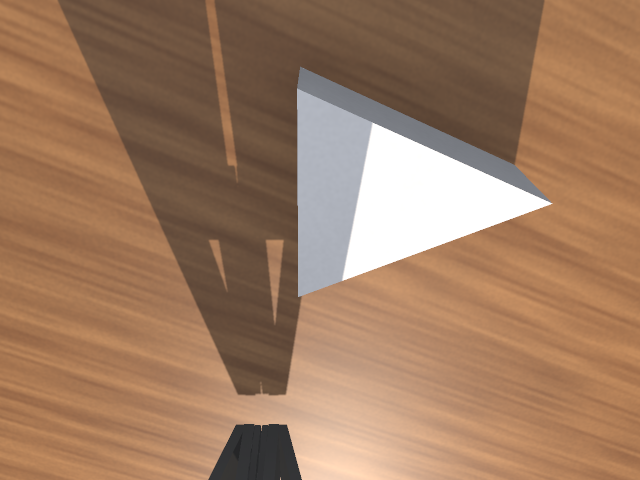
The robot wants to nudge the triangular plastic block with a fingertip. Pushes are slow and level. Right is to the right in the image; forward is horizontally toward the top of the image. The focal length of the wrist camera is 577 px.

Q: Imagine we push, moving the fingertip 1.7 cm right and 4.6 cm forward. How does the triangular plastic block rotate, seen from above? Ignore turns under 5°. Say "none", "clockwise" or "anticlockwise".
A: clockwise
